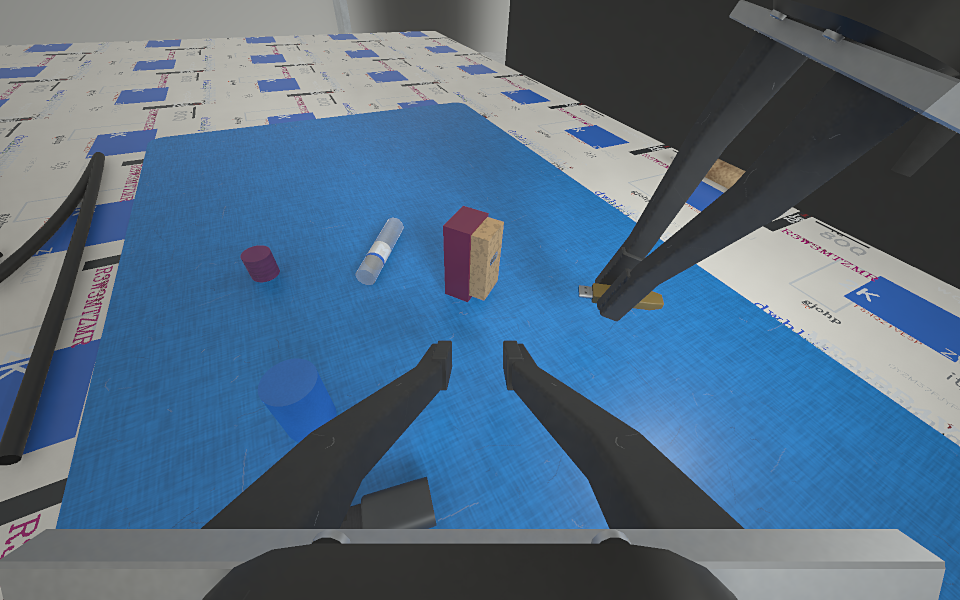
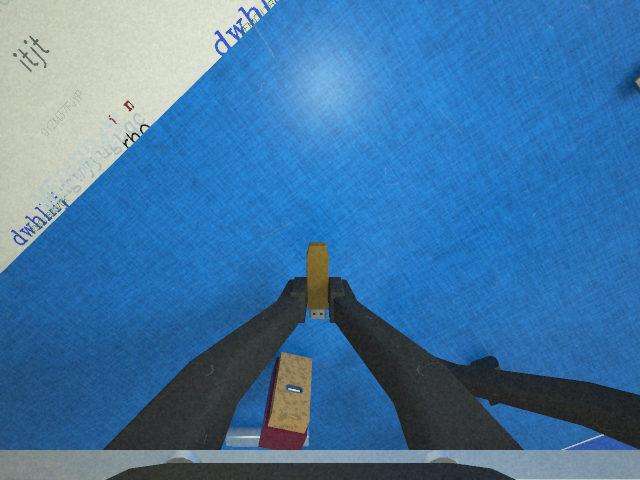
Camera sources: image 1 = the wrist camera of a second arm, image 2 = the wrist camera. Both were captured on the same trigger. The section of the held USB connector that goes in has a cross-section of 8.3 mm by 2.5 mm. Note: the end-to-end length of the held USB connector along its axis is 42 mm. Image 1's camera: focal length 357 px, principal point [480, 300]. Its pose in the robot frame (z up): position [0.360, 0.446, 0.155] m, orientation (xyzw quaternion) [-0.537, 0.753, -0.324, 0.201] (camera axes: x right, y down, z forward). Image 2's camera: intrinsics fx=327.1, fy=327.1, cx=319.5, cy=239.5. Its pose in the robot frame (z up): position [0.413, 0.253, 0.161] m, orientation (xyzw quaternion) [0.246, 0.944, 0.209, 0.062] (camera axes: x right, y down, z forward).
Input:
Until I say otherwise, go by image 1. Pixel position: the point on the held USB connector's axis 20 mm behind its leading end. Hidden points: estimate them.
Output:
[617, 296]
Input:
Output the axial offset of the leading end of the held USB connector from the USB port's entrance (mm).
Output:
49.2
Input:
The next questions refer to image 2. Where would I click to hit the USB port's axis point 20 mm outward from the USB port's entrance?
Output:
[303, 363]
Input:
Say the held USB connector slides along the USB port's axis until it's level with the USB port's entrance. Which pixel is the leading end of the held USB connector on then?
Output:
[293, 383]
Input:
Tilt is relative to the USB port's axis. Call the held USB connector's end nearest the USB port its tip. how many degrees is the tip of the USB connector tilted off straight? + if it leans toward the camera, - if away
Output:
-5°
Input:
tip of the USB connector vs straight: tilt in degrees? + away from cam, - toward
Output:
+5°
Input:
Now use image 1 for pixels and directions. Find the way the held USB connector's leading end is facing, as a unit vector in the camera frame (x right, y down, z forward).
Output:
[-0.99, -0.13, 0.10]
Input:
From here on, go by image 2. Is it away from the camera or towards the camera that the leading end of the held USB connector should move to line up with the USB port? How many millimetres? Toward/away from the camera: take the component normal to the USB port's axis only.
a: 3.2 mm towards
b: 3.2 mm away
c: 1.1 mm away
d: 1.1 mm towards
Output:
a
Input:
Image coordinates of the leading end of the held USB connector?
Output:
[317, 317]
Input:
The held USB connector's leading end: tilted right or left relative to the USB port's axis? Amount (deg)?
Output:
16° right
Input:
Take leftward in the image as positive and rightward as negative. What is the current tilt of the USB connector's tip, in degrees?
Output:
-16°
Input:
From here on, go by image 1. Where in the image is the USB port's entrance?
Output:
[493, 258]
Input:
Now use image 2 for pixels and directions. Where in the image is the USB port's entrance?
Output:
[294, 388]
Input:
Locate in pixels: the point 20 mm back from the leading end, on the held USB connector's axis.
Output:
[317, 284]
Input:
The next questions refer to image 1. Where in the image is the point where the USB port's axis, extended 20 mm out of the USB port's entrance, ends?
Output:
[527, 269]
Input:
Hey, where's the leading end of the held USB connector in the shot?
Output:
[578, 291]
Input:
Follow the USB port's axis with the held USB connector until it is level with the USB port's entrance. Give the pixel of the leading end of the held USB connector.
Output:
[493, 262]
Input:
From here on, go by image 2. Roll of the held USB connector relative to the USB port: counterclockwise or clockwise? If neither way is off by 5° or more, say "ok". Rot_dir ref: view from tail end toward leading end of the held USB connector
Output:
ok
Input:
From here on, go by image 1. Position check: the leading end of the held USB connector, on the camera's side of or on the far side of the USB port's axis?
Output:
Far side
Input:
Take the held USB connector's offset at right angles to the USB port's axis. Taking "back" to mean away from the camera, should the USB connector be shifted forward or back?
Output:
forward
